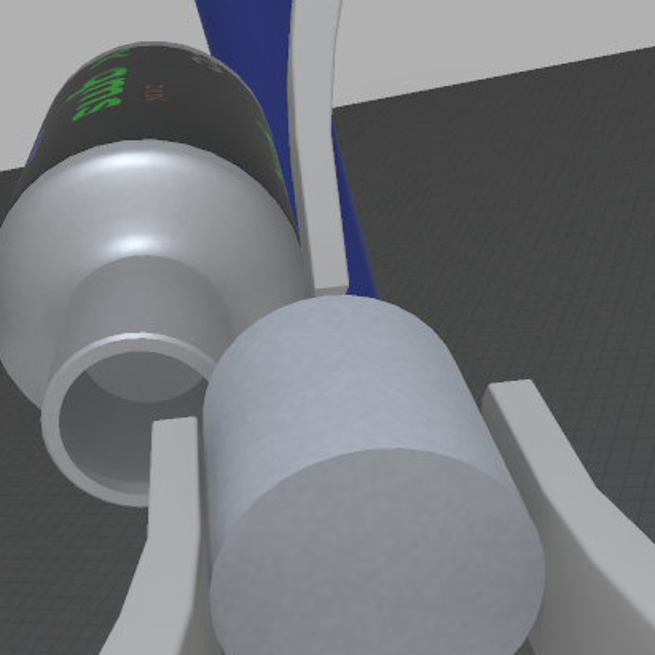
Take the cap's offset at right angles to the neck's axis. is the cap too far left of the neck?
no
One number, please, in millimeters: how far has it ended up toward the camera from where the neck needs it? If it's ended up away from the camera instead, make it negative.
+1 mm
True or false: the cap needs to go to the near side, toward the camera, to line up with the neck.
False
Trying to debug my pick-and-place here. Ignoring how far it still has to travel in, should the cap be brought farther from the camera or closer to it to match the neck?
Farther
